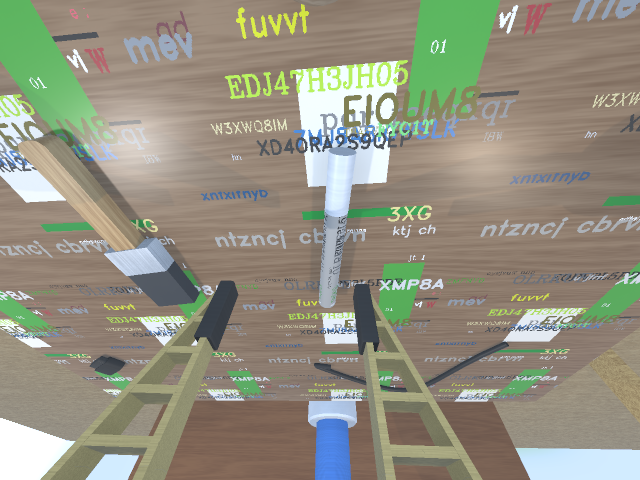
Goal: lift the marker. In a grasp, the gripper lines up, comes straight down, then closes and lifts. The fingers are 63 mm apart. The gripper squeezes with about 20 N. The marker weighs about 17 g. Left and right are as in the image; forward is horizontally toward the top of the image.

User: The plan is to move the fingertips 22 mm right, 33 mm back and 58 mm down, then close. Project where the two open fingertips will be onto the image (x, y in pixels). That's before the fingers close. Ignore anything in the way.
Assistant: [294, 259] and [371, 261]

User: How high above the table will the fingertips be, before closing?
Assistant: 7 mm

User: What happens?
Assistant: It's held firmly, and lifts cleanly.

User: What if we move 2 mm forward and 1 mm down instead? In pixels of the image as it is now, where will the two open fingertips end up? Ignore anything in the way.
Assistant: [236, 284] and [354, 287]

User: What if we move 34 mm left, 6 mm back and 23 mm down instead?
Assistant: [196, 265] and [295, 268]

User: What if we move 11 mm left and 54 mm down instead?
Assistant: [244, 229] and [331, 231]

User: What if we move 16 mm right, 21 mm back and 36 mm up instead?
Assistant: [257, 377] and [391, 381]

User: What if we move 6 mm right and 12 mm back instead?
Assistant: [251, 302] and [362, 305]

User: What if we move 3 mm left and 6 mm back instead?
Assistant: [232, 294] and [346, 297]

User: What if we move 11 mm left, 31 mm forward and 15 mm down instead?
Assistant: [210, 223] and [334, 226]
